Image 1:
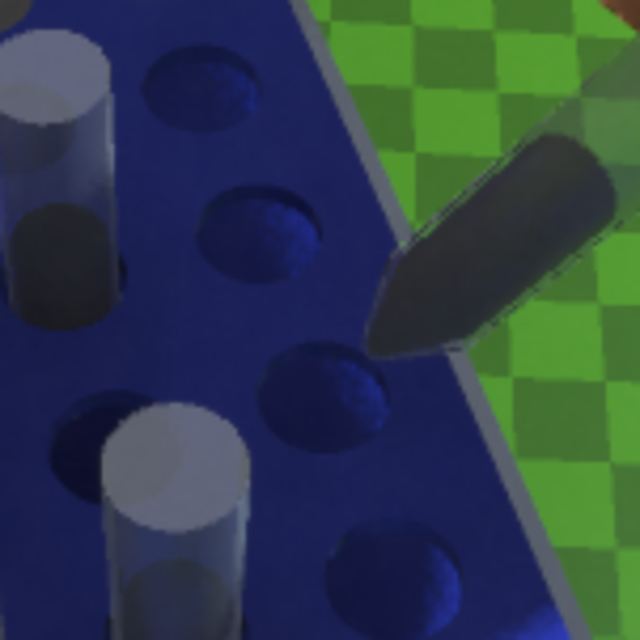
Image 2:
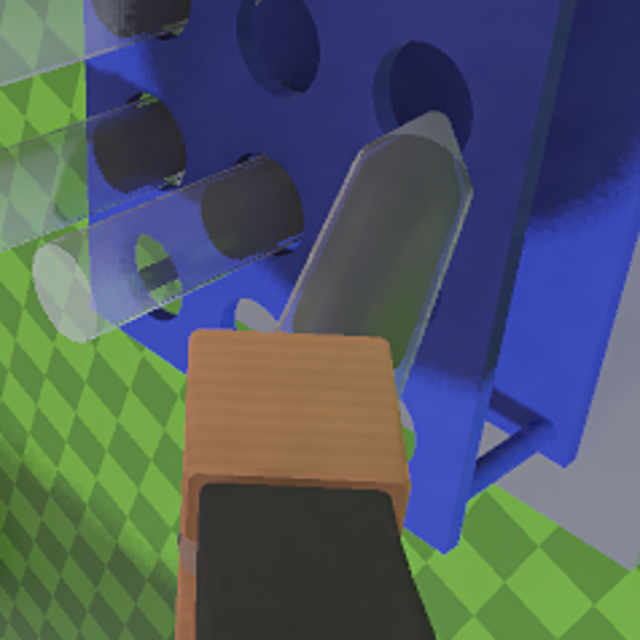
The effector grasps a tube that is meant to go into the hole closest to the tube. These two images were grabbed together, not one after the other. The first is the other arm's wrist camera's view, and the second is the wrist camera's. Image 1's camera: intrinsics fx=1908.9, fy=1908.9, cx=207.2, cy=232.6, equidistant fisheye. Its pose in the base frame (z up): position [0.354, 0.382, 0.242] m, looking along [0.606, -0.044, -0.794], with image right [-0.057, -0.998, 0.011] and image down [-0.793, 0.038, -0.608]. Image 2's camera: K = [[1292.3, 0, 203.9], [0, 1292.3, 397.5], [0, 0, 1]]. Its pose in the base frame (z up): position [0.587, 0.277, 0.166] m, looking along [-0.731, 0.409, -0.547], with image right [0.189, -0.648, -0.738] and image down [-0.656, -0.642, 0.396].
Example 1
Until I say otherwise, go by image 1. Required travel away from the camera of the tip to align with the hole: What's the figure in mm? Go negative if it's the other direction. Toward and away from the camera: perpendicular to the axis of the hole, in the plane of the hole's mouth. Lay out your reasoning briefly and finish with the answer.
Image 1: tip at [373, 348], hole at [323, 396]
Image 2: tip at [435, 123], hole at [421, 105]
Let g be the gap along the axis, d the offset away from image 1's camera, and s the offset to the right in image 1
s ≈ 5.7 mm
In image 1 it looks 7.0 mm out along the axis: 0.54 g + 0.84 d - 0.02 s = 7.0
In image 2 it looks -0.9 mm out along the axis: 0.68 g - 0.65 d - 0.33 s = -0.9
Solving: g = 5.9 mm, d = 4.7 mm
=> -4.7
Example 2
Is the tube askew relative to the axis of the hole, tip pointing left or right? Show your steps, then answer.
Tip at [373, 348]
50 mm back along its center line: [615, 144]
If it were straight, that would be at [409, 94]
The difference has a component of 214.8 px right
At about 8.89 px/mm, that's 214.8 / 8.89 = 24.2 mm
Its back end leans asin(24.2 / 50) = 29° that way, so its tip points left
=> left
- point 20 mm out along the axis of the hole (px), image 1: [332, 309]
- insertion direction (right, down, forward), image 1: [-0.01, 0.61, 0.79]
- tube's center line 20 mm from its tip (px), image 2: [398, 215]
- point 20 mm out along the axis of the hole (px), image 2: [321, 147]
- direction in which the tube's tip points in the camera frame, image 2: [0.34, -0.70, 0.63]
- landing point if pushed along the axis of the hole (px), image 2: [463, 111]
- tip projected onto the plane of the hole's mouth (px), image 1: [369, 372]
